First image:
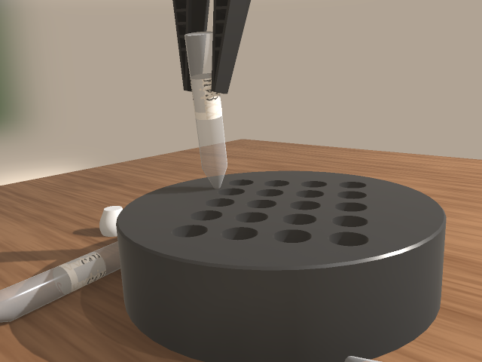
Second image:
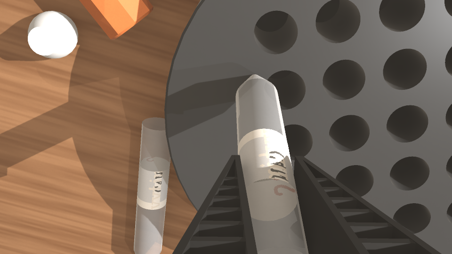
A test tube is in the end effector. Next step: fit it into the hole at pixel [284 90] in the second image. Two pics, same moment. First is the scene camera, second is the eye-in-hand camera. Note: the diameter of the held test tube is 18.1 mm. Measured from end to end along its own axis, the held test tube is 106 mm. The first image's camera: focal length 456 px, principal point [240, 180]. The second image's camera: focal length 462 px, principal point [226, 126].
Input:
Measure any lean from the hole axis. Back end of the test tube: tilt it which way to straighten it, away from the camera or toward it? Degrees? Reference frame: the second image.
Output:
Toward the camera, 11°
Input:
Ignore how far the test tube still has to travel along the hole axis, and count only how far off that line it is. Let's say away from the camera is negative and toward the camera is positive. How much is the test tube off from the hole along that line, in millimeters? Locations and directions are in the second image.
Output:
+8.2 mm
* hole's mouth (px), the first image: [231, 191]
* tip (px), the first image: [217, 187]
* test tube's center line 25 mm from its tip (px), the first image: [213, 155]
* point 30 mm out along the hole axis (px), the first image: [229, 148]
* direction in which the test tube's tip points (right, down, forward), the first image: [0.09, 0.91, 0.41]
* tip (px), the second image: [254, 78]
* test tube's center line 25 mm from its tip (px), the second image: [258, 107]
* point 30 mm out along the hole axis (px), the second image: [290, 114]
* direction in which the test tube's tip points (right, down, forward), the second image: [-0.01, -0.57, 0.82]
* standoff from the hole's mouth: 0.6 mm
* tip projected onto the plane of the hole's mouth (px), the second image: [254, 78]
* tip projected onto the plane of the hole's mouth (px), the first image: [217, 188]
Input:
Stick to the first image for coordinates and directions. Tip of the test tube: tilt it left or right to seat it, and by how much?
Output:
Left by 3°
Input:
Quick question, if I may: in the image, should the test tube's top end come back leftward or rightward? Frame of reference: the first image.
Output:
It should come back 3° rightward.
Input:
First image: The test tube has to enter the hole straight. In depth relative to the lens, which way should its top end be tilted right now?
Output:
Away from the lens
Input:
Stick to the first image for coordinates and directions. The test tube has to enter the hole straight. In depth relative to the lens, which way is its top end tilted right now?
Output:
Toward the lens
